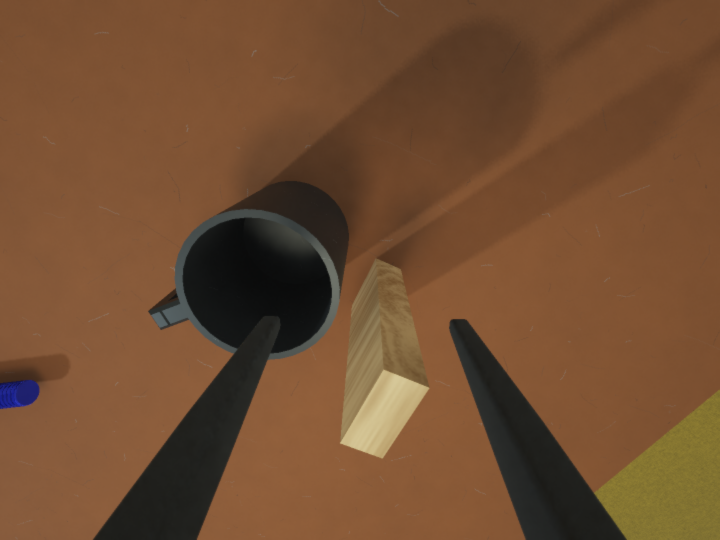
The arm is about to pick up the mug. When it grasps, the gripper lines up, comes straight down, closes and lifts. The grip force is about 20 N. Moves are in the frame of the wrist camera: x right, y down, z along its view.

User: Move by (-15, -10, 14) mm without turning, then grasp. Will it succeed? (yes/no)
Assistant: no

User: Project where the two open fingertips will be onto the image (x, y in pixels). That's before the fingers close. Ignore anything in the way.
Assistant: (253, 294) and (407, 296)

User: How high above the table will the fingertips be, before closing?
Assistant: 94 mm

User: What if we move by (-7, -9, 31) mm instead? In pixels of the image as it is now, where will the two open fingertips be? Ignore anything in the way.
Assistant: (279, 293) and (418, 295)

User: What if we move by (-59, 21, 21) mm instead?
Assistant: (160, 360) and (307, 363)

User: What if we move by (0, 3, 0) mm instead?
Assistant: (280, 329) and (449, 331)

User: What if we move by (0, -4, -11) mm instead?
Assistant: (273, 315) and (456, 318)
